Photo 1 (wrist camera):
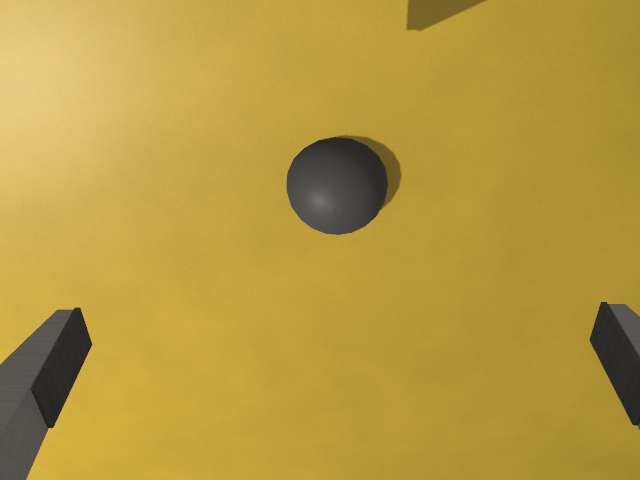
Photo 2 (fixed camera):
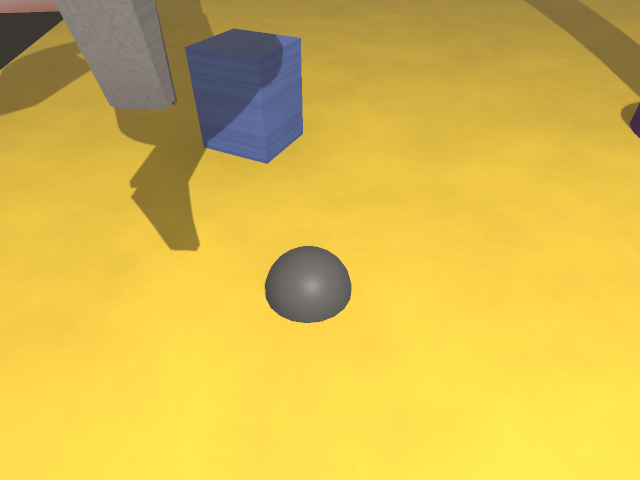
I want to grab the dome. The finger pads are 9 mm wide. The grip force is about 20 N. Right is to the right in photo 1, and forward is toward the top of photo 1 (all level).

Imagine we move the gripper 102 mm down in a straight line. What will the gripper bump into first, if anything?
The table
